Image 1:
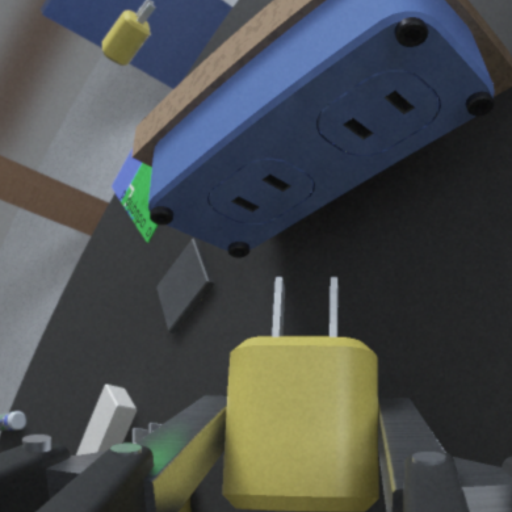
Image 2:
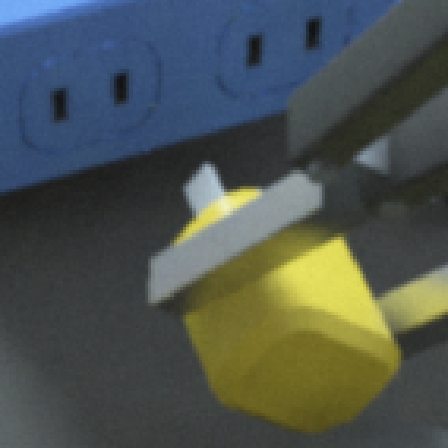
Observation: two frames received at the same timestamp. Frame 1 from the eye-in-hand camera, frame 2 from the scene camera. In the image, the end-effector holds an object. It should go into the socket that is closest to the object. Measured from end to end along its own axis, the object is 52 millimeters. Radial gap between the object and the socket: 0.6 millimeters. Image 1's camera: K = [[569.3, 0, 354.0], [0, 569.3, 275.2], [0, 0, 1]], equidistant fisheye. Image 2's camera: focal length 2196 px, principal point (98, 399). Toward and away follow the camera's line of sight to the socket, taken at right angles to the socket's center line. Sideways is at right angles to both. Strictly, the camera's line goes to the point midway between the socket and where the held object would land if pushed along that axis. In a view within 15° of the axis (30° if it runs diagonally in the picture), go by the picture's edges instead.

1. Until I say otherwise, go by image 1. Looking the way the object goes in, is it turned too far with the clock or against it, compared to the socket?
With it
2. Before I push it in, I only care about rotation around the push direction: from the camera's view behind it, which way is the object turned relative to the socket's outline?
Clockwise
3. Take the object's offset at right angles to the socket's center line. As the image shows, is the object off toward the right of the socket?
Yes
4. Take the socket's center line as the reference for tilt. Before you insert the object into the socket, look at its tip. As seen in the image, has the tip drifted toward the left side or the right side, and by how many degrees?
The right side, 7 degrees
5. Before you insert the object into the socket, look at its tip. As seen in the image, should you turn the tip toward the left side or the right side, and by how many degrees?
The left side, 7 degrees
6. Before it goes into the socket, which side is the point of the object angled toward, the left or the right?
It's angled toward the right.
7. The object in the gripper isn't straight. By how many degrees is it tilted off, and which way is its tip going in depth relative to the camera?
5°, tip toward the camera
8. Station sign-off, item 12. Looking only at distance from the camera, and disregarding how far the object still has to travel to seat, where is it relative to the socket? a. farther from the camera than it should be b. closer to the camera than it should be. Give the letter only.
b
